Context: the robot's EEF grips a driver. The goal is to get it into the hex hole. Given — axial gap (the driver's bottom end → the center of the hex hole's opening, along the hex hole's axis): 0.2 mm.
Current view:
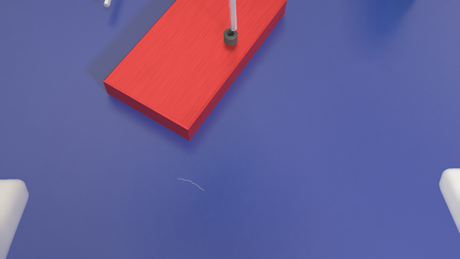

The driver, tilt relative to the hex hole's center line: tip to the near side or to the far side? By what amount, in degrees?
Far side, 0.7°
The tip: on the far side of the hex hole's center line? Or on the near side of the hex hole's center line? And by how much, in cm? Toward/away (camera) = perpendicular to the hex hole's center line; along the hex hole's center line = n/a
Far side, 0.23 cm
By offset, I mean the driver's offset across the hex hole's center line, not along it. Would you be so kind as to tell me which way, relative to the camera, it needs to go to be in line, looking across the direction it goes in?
Toward the camera
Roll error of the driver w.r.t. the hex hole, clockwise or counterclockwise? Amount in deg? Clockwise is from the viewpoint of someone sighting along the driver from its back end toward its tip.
Unclear from this view: somewhere between 6.0° clockwise and 37.0° counterclockwise. A closer look or another angle would help.
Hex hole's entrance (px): [230, 33]
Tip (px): [233, 28]
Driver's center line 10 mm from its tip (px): [232, 14]
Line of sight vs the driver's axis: 38.7°
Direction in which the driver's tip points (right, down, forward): [0.04, 0.47, 0.88]
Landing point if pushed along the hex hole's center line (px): [233, 29]
